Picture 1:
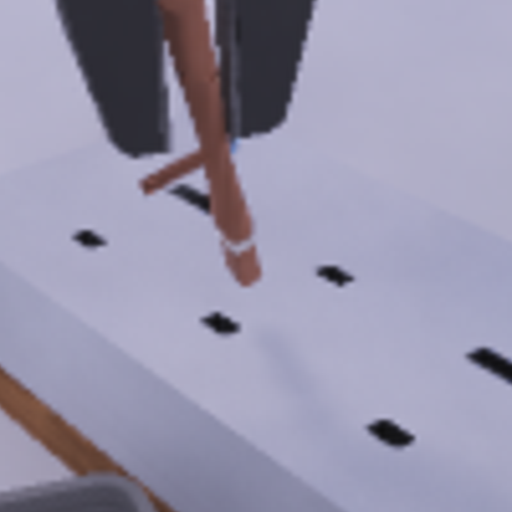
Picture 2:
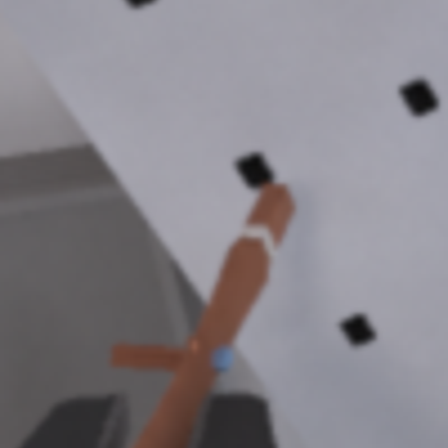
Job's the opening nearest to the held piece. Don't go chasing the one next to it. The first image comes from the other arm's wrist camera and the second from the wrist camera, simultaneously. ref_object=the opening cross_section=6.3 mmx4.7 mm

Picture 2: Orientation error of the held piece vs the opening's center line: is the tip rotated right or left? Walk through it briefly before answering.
Tip at x=279, y=196
30 mm back along its center line: x=196, y=377
If it were straight, that would be at x=271, y=350
The difference has a component of 74.2 px left
At about 8.39 px/mm, that's 74.2 / 8.39 = 8.8 mm
Its rear end leans asin(8.8 / 30) = 17° that way, so its tip points right
Final answer: right
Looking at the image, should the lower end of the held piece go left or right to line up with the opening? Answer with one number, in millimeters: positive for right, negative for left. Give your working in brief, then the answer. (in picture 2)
Tip at x=279, y=196, opening at x=255, y=171
Gap along the axis ≈ 8.4 mm
Pushed straight in, it lands at x=281, y=161
Its miss has a component of 25.9 px right
Scale that way ≈ 6.82 px/mm
Offset = 25.9 / 6.82 = 3.8 mm
Final answer: -3.8
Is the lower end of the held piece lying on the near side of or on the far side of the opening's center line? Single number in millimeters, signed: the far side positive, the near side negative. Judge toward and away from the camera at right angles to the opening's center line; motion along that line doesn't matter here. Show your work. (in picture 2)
Picture 2: tip at x=279, y=196, opening at x=255, y=171
Picture 1: tip at x=245, y=274, opening at x=221, y=324
Let g be the gap along the axis, d the offset away from picture 2's camera, and s the offset to the right in picture 2
s ≈ 3.8 mm
In picture 2 it looks 3.3 mm out along the axis: 0.58 g + 0.81 d - 0.01 s = 3.3
In picture 1 it looks 8.6 mm out along the axis: 0.84 g - 0.53 d + 0.15 s = 8.6
Solving: g = 8.4 mm, d = -1.9 mm
Final answer: -1.9
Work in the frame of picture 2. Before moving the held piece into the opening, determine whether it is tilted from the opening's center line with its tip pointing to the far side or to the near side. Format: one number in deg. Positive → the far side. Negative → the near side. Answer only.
-12
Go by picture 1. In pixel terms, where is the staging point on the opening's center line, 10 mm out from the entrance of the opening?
x=225, y=272
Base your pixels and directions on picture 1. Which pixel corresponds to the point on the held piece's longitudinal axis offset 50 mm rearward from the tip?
x=186, y=32
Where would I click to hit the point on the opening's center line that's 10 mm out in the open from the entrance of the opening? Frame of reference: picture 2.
x=251, y=213
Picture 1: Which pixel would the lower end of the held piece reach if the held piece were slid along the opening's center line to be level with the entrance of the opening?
x=241, y=317
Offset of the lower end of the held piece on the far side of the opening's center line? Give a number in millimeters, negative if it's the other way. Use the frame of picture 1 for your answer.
2.9
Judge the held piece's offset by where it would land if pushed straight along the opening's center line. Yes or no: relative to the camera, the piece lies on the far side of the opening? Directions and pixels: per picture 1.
Yes
